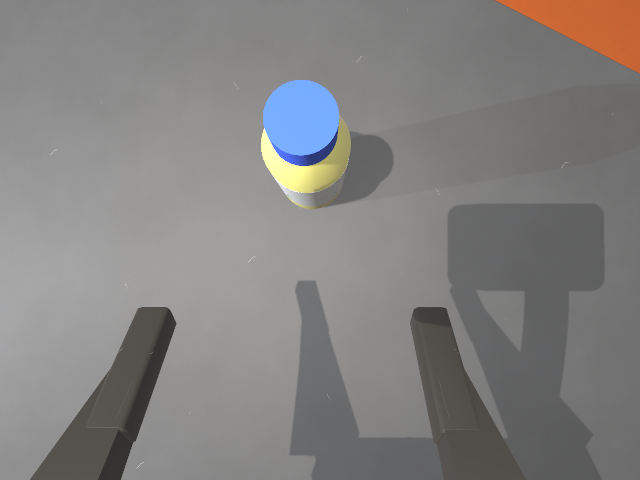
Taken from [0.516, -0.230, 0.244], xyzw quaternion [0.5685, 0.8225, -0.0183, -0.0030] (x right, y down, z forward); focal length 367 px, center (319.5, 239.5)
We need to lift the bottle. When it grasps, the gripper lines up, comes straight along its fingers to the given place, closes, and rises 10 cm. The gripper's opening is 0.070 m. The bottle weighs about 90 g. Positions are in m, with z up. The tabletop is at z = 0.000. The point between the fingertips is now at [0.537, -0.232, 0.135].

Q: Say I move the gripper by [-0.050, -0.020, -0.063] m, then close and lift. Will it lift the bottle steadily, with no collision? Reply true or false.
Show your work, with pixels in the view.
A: Open fingertips: [228, 178] and [377, 177]
Their height above the table: 0.072 m
Way in: clear.
The fingers overlap it by 0.010 m from their tips.
They meet a corner or a slope.
That's too steep for friction to hold.
Answer: false
